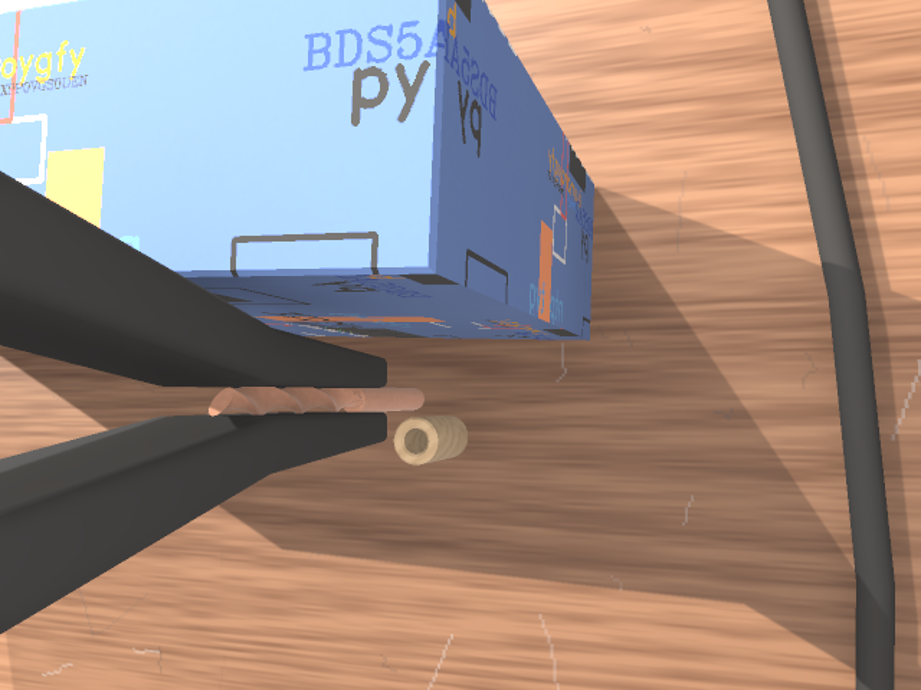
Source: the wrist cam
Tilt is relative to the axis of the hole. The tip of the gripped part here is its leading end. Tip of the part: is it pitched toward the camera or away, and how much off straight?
Away, 2°
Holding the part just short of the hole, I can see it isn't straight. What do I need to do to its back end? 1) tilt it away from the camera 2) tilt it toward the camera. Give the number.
1
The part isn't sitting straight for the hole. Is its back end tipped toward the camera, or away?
Toward
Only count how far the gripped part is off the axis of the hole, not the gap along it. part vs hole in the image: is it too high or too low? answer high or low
high
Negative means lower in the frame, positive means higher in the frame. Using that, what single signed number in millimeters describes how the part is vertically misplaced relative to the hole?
+8.1 mm
